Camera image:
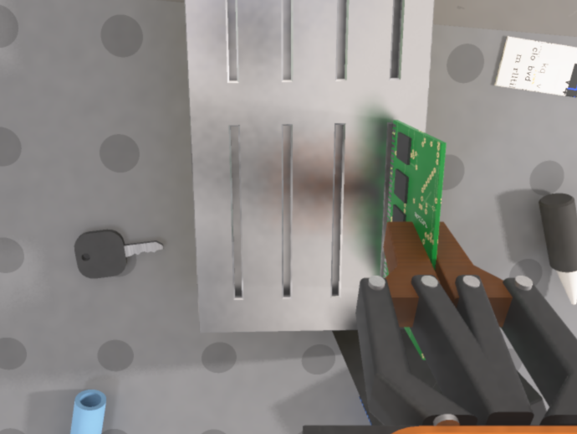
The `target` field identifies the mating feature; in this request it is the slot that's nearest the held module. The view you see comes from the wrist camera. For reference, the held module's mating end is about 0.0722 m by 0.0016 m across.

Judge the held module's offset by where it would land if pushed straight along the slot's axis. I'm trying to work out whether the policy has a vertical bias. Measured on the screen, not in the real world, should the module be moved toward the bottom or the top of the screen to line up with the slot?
Bottom

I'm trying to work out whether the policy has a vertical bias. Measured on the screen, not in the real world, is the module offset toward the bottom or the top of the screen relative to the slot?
Top
